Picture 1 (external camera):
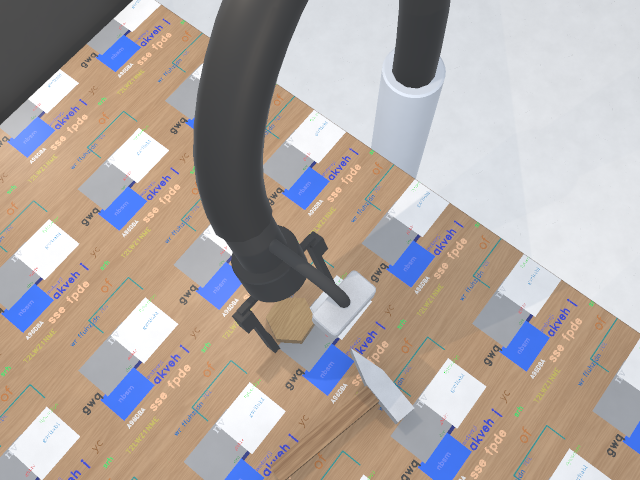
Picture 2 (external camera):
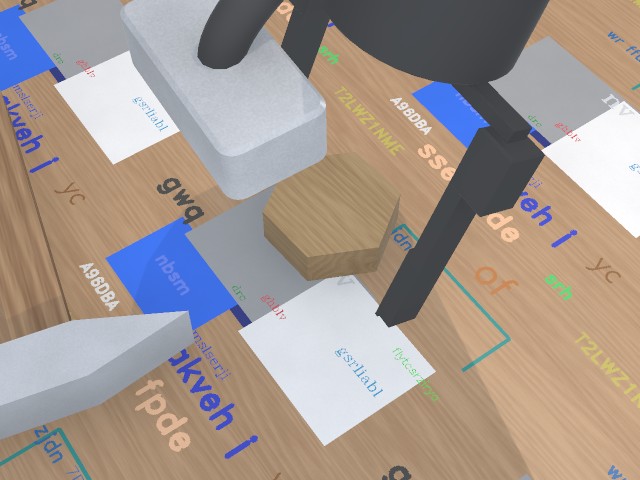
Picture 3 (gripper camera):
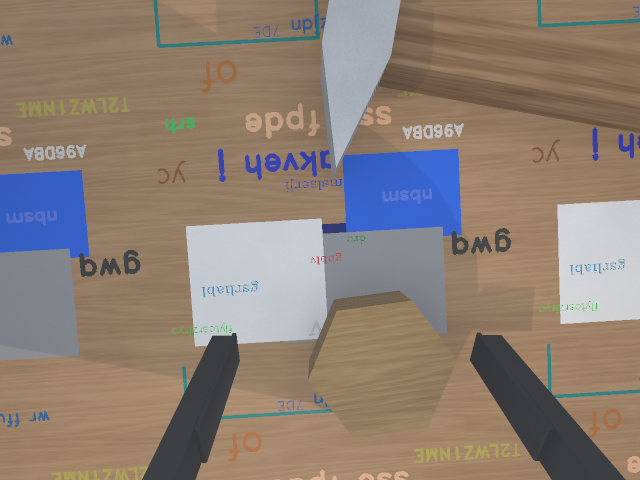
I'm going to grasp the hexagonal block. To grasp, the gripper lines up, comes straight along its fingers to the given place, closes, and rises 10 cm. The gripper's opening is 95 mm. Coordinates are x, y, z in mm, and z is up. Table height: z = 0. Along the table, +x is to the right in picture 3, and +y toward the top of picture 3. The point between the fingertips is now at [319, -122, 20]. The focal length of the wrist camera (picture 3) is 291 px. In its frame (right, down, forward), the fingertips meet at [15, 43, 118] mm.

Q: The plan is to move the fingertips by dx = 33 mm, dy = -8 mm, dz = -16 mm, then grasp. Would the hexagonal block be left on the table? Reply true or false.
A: true

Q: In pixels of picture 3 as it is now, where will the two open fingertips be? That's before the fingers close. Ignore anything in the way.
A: [320, 349] and [525, 349]

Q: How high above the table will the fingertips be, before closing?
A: 4 mm

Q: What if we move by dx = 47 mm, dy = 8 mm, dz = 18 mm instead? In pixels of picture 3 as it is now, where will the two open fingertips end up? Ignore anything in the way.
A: [360, 343] and [635, 342]

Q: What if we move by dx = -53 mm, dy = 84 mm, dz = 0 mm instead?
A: [100, 135] and [344, 136]

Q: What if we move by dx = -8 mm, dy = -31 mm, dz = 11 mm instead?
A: [211, 441] and [466, 439]

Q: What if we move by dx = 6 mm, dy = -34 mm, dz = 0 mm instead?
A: [253, 429] and [484, 427]

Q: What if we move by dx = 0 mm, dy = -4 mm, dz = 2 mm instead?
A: [237, 357] and [474, 356]
